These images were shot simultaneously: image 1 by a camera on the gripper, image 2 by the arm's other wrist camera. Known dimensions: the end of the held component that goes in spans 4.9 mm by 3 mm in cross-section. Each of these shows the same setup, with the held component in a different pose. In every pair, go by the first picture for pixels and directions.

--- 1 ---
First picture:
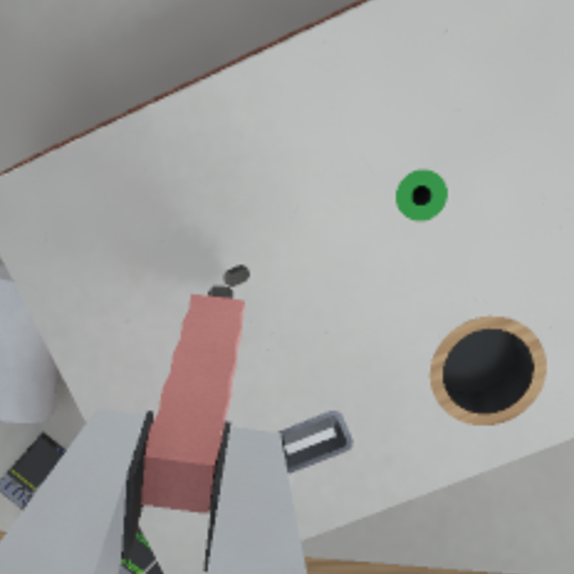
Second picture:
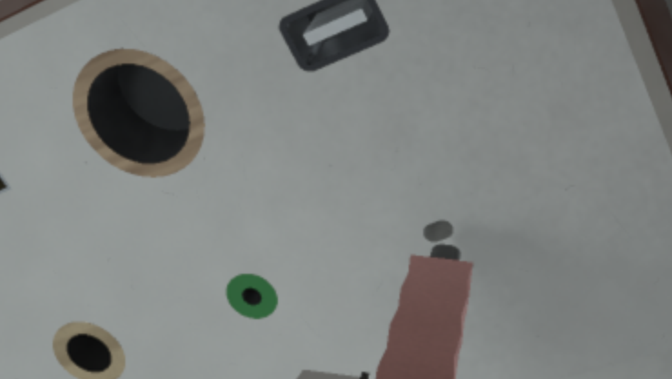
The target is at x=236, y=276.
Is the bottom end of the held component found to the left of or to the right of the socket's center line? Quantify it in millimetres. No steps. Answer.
Left, 3 mm
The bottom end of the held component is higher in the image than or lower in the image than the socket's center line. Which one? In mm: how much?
Lower, 1 mm
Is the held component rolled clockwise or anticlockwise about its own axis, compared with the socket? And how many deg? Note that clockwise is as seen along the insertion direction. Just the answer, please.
Clockwise, 30.2°
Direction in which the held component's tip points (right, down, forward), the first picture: [0.11, -0.46, 0.88]

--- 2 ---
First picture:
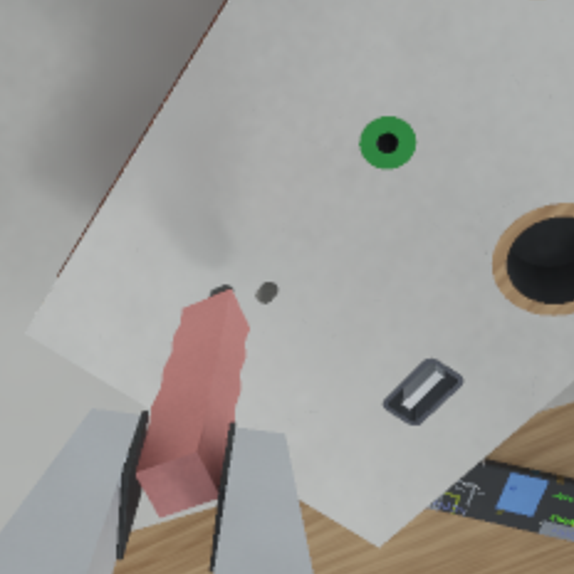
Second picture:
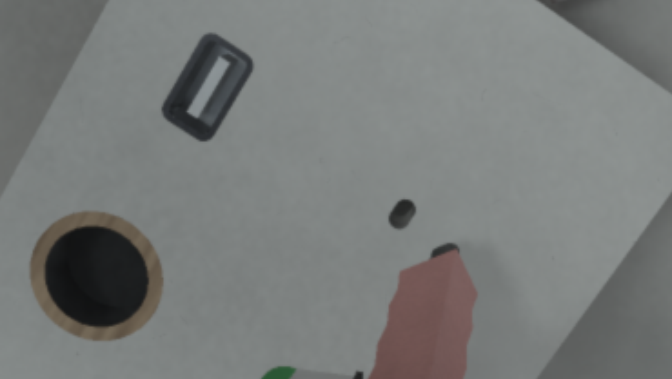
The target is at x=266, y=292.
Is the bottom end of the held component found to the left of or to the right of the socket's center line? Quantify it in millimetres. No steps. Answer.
Left, 8 mm
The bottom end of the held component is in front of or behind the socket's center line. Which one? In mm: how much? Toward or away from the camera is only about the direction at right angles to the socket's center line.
In front, 3 mm
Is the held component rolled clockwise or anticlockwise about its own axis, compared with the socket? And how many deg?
Clockwise, 32.3°
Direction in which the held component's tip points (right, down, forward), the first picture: [0.11, -0.46, 0.88]

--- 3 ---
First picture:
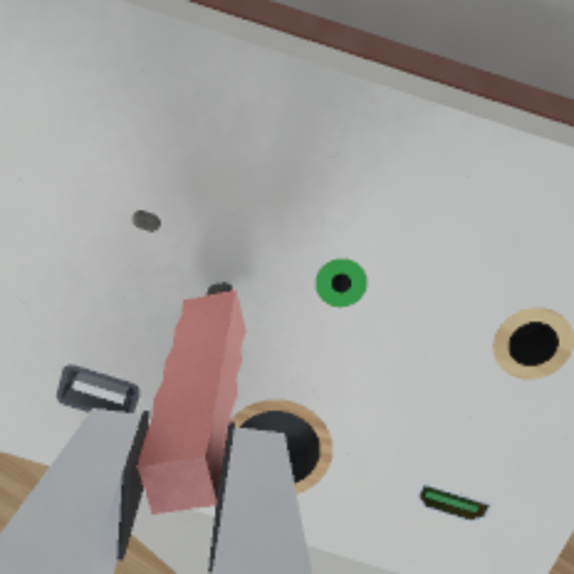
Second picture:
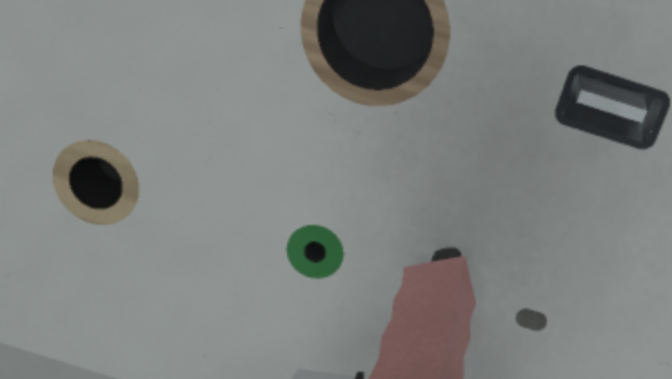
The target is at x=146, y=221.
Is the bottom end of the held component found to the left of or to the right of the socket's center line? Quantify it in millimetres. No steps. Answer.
Right, 17 mm
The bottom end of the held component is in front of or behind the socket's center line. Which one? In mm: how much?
Behind, 7 mm
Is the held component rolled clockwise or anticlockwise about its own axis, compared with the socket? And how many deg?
Anticlockwise, 29.8°
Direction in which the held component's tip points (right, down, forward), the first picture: [0.11, -0.47, 0.88]

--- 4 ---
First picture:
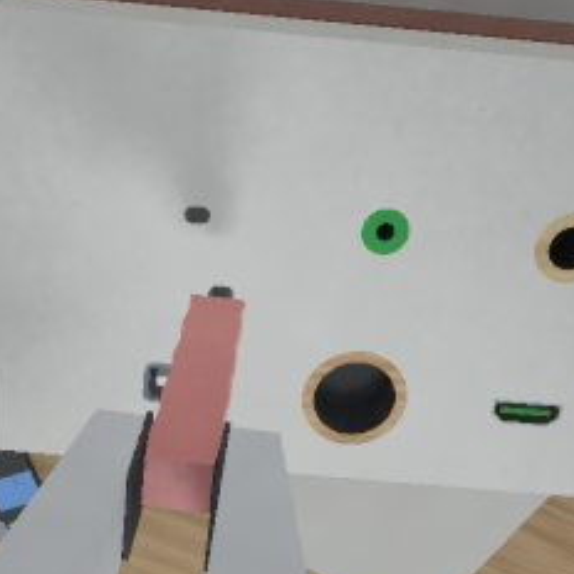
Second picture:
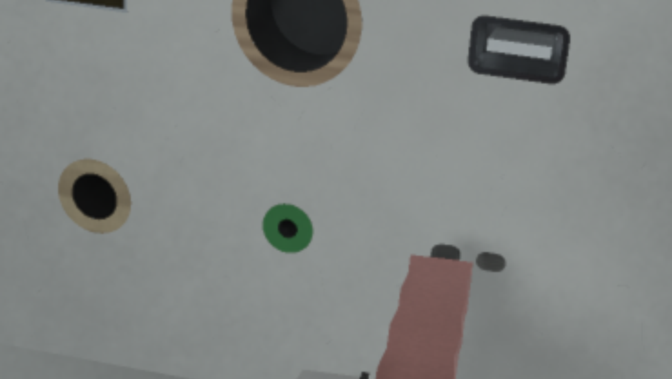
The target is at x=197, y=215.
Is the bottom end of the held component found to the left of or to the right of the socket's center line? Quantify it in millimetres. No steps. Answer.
Right, 5 mm
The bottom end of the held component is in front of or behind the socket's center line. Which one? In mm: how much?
Behind, 9 mm
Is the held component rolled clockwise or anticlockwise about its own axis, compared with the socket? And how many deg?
0.0°
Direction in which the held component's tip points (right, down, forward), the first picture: [0.11, -0.46, 0.88]
